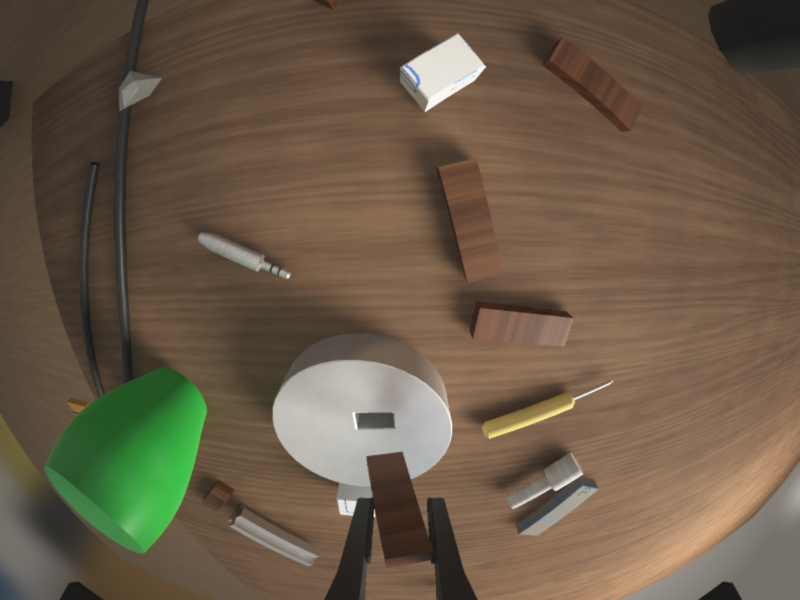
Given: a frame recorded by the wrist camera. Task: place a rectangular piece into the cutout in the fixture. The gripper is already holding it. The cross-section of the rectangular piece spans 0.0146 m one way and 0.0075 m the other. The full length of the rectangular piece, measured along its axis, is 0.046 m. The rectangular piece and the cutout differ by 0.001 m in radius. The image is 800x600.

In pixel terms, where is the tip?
(384, 459)
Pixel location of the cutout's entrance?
(374, 421)
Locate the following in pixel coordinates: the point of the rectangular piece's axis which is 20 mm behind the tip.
(393, 498)
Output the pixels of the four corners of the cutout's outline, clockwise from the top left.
(354, 413), (393, 413), (394, 428), (356, 429)
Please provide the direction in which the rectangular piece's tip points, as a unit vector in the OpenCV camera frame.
[-0.20, -0.34, 0.92]
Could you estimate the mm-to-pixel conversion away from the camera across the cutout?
1.6
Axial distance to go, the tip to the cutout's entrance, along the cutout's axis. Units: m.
0.017 m
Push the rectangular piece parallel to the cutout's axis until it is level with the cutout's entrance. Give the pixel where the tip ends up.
(386, 431)
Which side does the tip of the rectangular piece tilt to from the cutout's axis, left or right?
left
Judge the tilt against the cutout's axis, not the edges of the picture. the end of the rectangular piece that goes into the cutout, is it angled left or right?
left
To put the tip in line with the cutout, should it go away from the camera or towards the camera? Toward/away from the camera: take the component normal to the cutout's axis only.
towards
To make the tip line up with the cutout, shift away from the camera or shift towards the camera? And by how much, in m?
0.005 m towards
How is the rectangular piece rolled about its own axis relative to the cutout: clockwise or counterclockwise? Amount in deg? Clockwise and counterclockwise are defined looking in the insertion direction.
2.7° clockwise
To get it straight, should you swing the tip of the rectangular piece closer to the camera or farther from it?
closer
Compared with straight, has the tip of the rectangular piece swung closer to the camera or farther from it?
farther
